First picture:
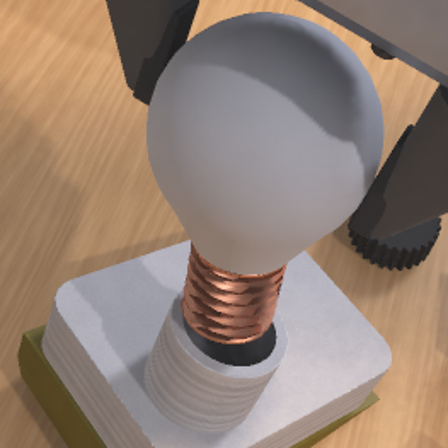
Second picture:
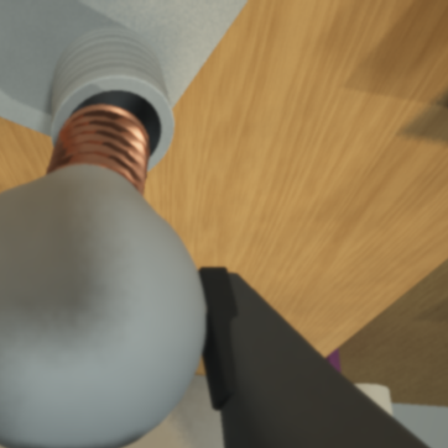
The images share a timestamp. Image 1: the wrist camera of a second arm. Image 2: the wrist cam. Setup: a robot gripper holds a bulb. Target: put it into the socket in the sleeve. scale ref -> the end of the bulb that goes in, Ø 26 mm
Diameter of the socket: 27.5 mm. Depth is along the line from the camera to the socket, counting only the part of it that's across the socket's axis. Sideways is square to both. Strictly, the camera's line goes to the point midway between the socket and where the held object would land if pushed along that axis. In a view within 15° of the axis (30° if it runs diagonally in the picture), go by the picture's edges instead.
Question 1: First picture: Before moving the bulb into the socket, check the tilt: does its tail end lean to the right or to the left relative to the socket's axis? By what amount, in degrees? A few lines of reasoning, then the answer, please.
Leading end at (226, 312)
50 mm back along its center line: (258, 164)
If it were straight, that would be at (294, 181)
The difference has a component of 39.8 px to the left
At about 4.21 px/mm, that's 39.8 / 4.21 = 9.5 mm
Its tail end leans asin(9.5 / 50) = 11° that way, so its leading end points to the right
Final answer: 11° left
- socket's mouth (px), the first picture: (230, 325)
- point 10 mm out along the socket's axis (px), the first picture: (242, 303)
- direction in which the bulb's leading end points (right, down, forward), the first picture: [-0.16, 0.74, 0.65]
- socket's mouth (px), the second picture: (112, 136)
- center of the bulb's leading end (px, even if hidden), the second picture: (103, 145)
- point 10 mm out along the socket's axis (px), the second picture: (114, 158)
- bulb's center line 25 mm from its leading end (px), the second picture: (89, 205)
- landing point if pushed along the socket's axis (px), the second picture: (103, 136)
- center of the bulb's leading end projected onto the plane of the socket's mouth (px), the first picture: (222, 321)

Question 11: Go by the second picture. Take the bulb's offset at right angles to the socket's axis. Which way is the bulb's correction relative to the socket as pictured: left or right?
Right

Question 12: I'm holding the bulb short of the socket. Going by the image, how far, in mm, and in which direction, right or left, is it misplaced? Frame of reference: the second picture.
2.5 mm, left
